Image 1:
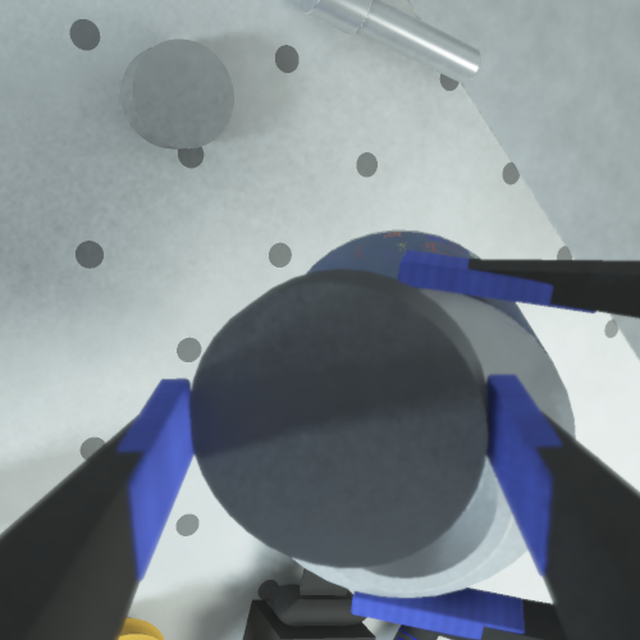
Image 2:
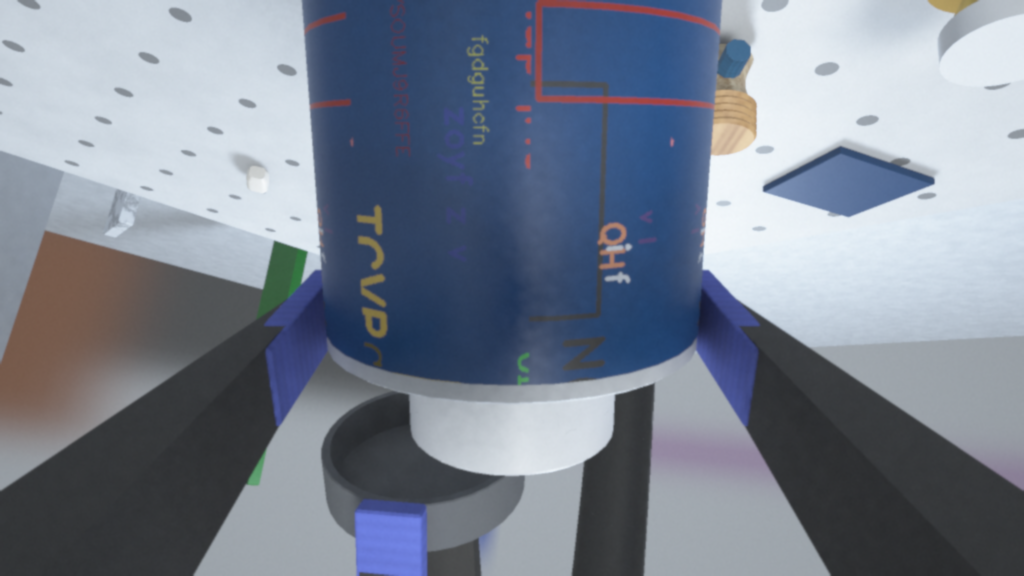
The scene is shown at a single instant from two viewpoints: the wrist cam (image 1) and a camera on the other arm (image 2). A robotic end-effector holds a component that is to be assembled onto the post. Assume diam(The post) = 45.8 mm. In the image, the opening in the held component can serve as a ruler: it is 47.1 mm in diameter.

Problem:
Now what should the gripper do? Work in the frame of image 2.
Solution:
Swing the component's back end 8° toward the camera, pivoting on its leading end. Move the component 21 mm right and 16 mm toward the camera. Then slide it straight on.
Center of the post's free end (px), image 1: (404, 498)
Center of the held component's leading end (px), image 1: (346, 407)
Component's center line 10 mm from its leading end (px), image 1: (336, 426)
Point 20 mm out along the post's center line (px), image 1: (406, 551)
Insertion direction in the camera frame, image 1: [0.06, -0.32, 0.95]
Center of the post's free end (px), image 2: (512, 425)
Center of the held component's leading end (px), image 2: (425, 436)
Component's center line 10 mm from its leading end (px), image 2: (426, 468)
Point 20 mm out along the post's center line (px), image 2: (512, 502)
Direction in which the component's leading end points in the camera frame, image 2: [0.01, -0.93, -0.37]
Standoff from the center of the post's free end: 10 mm
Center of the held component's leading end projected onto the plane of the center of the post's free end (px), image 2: (423, 400)
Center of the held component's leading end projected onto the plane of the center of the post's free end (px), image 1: (349, 388)
